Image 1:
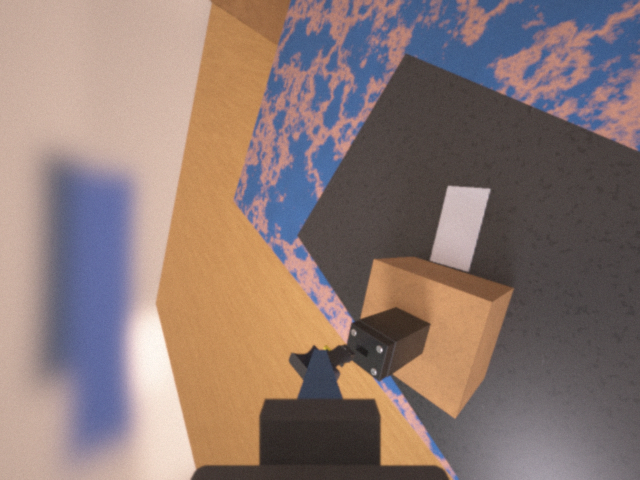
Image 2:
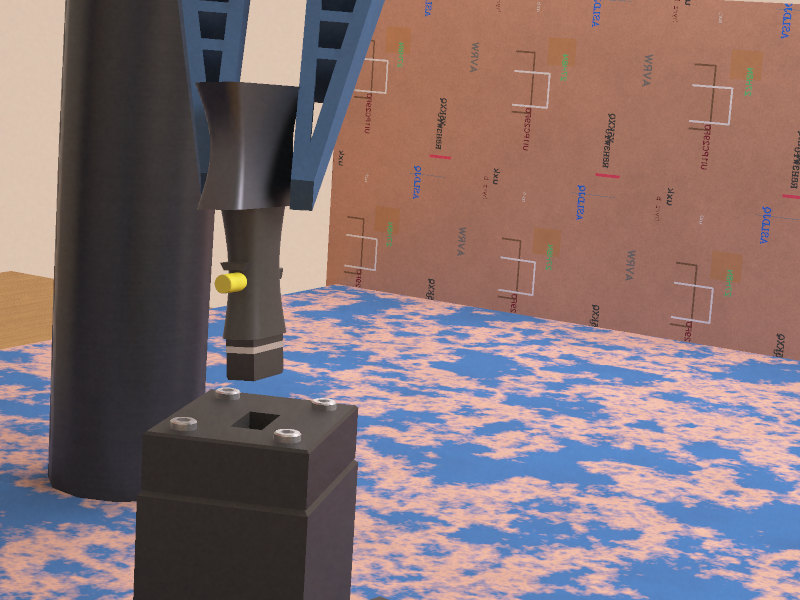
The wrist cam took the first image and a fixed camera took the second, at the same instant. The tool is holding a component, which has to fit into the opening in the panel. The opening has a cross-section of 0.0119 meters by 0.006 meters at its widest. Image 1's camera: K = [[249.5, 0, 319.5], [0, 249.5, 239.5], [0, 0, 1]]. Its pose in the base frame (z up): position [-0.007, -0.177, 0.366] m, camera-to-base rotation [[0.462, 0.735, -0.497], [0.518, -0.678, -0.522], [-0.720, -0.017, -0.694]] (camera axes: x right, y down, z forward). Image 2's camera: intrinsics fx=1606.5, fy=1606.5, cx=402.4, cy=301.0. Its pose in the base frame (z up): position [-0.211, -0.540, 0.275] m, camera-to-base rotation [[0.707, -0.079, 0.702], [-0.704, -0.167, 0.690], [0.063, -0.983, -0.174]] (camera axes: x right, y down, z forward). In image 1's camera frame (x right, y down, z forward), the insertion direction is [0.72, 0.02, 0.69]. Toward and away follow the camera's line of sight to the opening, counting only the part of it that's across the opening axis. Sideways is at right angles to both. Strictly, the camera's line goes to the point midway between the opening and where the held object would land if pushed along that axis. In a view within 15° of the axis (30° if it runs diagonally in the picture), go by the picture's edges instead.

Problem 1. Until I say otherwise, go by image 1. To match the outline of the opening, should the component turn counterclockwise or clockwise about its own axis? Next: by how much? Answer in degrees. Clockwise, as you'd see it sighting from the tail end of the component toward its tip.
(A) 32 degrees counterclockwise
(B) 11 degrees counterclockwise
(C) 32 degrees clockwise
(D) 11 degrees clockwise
B
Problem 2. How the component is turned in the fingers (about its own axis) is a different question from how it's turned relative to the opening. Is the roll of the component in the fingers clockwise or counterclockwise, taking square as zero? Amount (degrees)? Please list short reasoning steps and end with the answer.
Across its tip, its midline runs from (344, 346) to (354, 356)
Square in the fingers, that would run from (343, 349) to (354, 353)
So it's rolled about 25° clockwise
=> clockwise, 25 degrees
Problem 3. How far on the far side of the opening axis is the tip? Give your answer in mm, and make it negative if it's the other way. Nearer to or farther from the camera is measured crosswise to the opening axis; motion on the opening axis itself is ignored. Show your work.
Image 1: tip at (349, 351), opening at (361, 350)
Image 2: tip at (255, 376), opening at (255, 420)
Let g be the gap along the axis, d the offset away from image 1's camera, and s the offset downward in image 1
s ≈ -3.2 mm
In image 1 it looks 9.4 mm out along the axis: 0.67 g + 0.74 d + 0.01 s = 9.4
In image 2 it looks 7.8 mm out along the axis: 0.97 g - 0.21 d + 0.13 s = 7.8
Solving: g = 9.4 mm, d = 4.2 mm
=> +4.2
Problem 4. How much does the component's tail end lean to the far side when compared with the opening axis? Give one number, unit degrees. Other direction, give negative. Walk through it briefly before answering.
If it were straight, the component would be seen about 45° from end-on
It's seen about 39° from end-on
Its tail end leans 45 - 39 = 6° to the near side, so its tip points to the far side
=> -6
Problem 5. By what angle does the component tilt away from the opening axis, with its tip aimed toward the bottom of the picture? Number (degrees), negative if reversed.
0
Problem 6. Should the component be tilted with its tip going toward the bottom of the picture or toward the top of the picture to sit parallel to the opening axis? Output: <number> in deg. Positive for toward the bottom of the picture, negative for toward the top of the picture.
0
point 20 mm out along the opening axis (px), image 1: (345, 358)
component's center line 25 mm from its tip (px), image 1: (329, 360)
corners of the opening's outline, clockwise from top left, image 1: (356, 342), (368, 351), (366, 357), (355, 349)
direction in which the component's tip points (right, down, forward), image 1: [0.66, 0.08, 0.75]
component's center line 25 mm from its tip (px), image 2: (253, 236)
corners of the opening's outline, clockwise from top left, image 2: (229, 426), (249, 411), (280, 415), (261, 430)
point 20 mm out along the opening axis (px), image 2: (260, 312)
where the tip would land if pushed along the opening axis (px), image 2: (253, 427)
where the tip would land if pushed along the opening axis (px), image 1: (356, 347)
